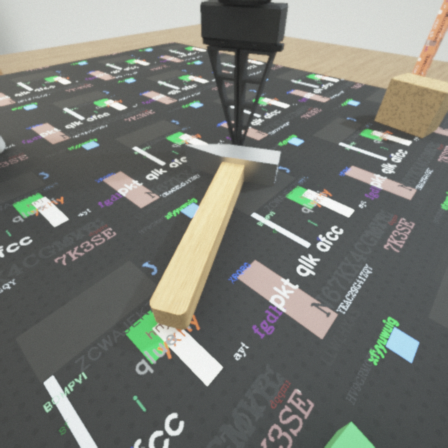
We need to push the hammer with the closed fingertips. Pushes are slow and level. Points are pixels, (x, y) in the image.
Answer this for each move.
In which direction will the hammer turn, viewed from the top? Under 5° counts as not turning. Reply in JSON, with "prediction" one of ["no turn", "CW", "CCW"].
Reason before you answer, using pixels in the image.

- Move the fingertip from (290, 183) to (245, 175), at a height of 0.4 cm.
Center of mass: (236, 168)
Looking along the push, its line passes 0.2 cm right of the center of mass.
That leaves almost no lever to turn it.
Answer: {"prediction": "no turn"}
